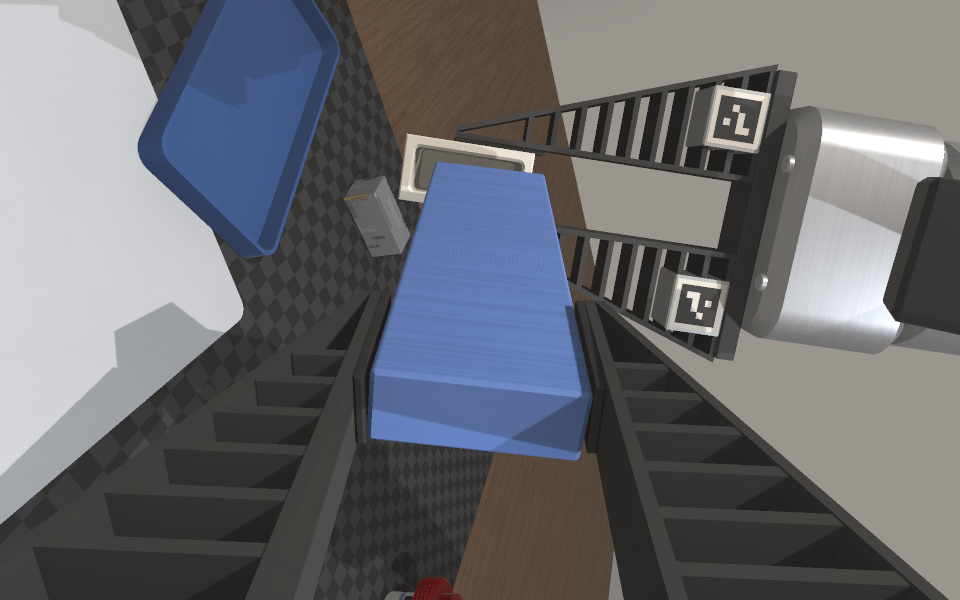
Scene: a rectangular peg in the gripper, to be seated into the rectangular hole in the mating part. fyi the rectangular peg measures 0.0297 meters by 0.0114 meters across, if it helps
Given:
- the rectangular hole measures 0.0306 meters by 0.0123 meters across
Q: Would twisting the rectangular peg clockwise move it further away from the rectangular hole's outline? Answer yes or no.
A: No

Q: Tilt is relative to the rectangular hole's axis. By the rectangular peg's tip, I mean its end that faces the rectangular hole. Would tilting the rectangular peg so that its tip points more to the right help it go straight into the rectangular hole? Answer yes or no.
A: no

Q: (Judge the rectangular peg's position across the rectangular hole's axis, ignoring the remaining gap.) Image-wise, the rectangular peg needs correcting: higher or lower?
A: Higher

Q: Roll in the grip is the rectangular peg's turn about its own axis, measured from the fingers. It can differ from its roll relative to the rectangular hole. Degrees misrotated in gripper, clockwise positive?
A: +4°

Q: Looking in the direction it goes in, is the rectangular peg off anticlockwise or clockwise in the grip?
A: clockwise

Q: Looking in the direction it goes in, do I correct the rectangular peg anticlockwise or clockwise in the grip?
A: anticlockwise

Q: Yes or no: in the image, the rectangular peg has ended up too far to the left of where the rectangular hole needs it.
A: No

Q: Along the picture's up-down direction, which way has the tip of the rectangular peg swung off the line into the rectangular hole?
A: Upward

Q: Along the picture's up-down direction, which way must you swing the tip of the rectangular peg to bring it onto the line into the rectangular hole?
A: Downward
